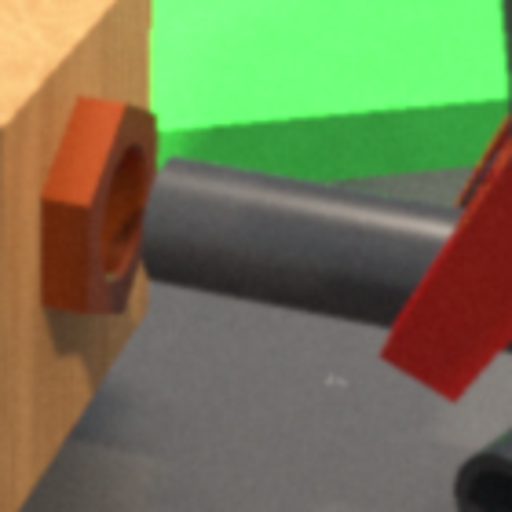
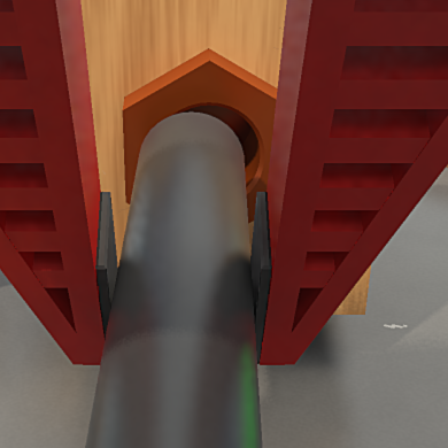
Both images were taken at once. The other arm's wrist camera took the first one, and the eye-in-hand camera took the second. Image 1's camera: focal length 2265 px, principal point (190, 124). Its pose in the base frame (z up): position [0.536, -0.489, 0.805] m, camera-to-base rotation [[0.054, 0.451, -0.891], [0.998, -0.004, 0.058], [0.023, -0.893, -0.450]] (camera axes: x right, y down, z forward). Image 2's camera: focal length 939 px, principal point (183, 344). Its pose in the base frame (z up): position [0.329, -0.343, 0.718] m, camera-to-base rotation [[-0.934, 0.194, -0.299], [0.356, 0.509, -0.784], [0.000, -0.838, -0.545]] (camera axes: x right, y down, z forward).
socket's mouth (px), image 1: (124, 211)
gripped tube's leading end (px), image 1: (163, 219)
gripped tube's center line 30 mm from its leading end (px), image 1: (386, 261)
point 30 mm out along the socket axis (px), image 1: (343, 250)
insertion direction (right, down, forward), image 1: [-0.95, -0.16, 0.26]
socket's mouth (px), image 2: (208, 157)
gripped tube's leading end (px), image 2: (191, 163)
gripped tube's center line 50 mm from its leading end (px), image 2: (181, 330)
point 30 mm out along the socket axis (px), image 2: (212, 239)
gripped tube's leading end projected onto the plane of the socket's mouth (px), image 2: (191, 148)
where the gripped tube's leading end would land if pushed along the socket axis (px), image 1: (117, 210)
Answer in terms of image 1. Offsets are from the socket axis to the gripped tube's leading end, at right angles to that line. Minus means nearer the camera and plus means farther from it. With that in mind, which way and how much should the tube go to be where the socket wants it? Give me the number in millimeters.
+3.2 mm
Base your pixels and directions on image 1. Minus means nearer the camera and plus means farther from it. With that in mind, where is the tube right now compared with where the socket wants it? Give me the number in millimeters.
-3.2 mm
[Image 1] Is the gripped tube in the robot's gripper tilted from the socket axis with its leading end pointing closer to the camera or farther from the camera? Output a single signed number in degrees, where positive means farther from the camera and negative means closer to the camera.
1
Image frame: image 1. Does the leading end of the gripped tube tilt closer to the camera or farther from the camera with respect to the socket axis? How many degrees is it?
farther, 1 degree
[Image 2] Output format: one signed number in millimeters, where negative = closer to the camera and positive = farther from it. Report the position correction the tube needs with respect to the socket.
1.7
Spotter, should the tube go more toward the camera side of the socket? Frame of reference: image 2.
No
